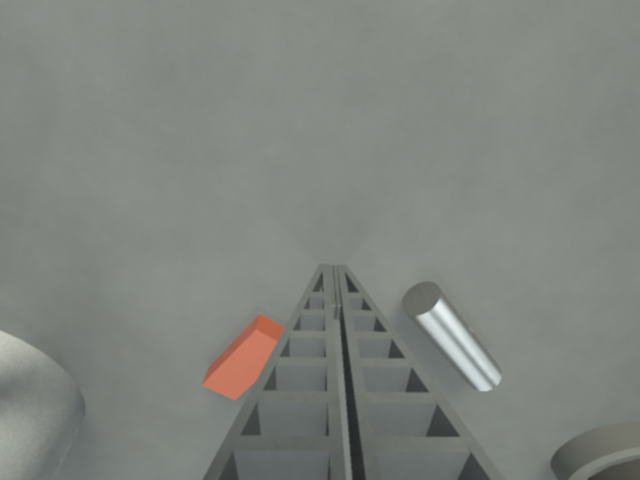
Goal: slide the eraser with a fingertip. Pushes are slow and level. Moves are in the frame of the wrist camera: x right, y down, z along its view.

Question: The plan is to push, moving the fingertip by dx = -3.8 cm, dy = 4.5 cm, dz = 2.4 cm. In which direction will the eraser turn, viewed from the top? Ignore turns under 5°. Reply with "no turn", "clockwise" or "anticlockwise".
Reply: no turn

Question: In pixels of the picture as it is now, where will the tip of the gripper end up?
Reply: (266, 343)
